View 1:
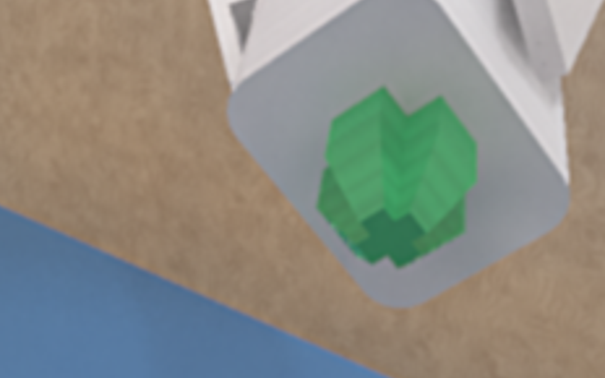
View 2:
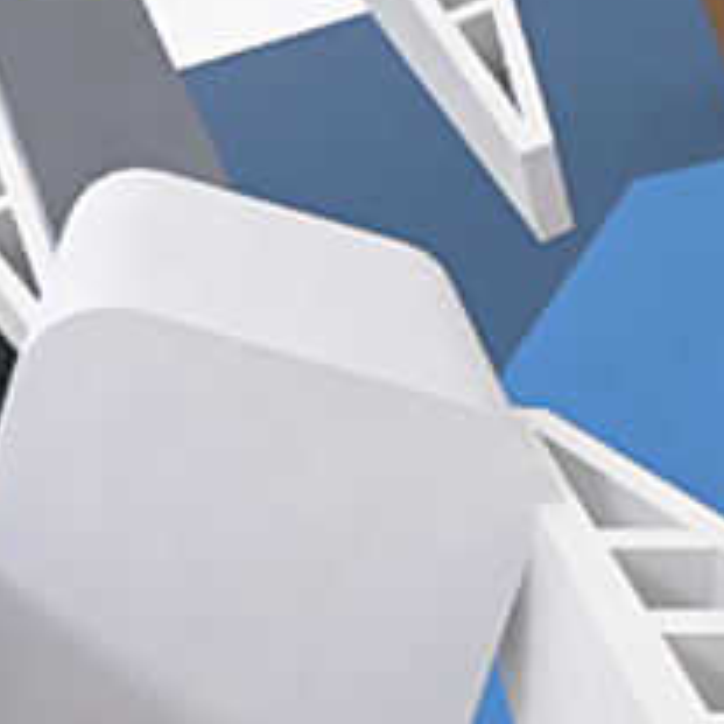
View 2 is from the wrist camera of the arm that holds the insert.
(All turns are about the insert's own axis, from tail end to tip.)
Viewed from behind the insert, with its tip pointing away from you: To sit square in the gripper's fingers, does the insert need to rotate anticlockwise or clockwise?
Anticlockwise
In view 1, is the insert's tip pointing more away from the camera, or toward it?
Toward
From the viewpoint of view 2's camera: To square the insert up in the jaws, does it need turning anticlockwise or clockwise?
Anticlockwise
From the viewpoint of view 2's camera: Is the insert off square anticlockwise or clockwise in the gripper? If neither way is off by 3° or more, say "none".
Clockwise
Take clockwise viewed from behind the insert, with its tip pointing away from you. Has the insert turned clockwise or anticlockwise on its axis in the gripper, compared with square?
Clockwise
